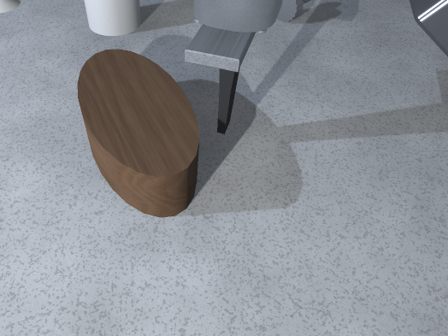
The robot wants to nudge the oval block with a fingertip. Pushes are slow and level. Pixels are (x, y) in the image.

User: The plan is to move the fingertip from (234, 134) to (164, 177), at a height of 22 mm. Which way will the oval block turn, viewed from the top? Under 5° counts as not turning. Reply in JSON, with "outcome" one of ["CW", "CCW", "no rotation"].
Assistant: {"outcome": "CW"}
